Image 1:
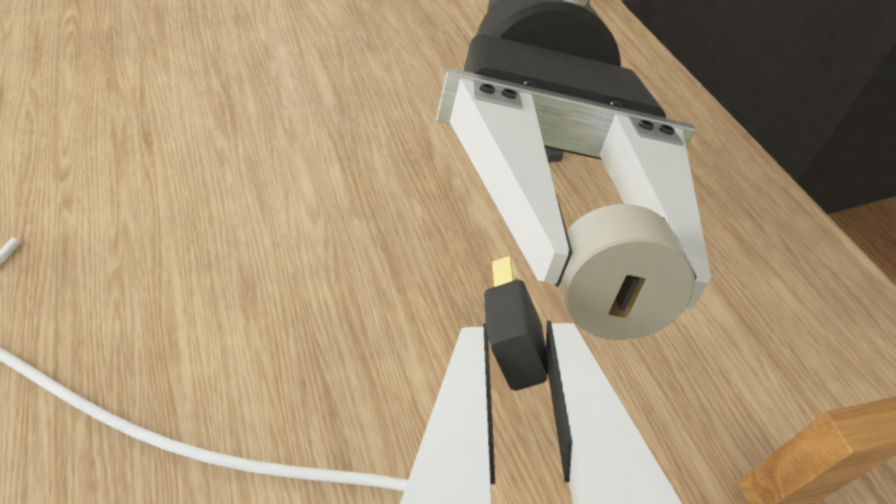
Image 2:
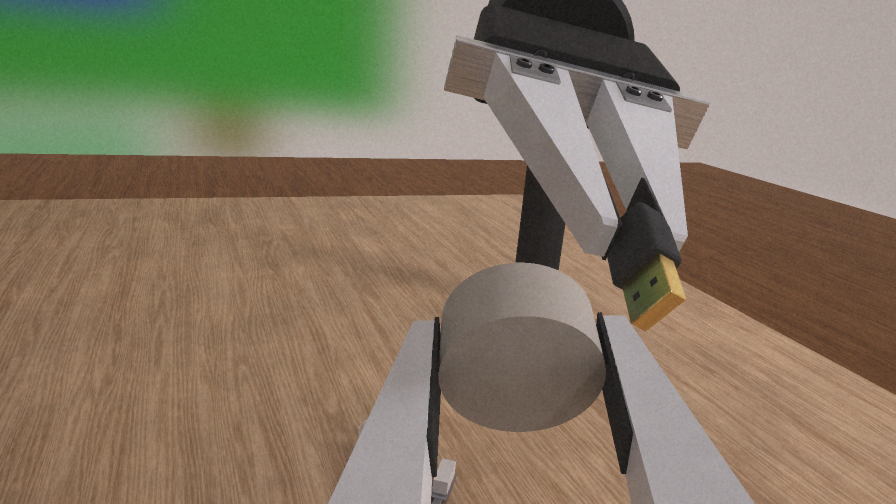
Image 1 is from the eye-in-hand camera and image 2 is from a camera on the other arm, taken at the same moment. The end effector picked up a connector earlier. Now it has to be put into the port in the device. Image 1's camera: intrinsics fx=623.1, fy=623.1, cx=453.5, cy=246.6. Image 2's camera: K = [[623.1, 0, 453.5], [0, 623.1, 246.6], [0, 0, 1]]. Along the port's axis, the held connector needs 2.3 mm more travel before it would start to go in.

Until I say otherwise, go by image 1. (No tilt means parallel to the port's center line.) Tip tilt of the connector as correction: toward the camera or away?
As correction, the tip should be tilted 4° toward the camera.
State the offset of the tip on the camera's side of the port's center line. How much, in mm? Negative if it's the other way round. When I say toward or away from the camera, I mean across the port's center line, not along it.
15
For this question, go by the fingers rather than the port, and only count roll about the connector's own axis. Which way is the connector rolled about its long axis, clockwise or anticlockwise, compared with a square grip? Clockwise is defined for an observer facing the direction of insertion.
Anticlockwise
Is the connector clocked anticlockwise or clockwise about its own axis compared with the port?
Anticlockwise
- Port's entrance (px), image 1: [626, 296]
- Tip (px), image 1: [509, 279]
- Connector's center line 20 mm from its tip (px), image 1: [516, 331]
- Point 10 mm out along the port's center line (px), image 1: [636, 324]
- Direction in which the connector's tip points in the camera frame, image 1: [0.02, -0.48, 0.88]
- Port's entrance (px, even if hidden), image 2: [517, 324]
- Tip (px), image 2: [658, 312]
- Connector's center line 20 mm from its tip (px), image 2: [640, 250]
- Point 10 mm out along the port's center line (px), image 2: [514, 293]
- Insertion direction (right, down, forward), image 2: [-0.02, 0.58, -0.81]
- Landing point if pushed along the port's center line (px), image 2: [660, 319]
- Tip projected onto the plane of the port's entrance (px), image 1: [509, 273]
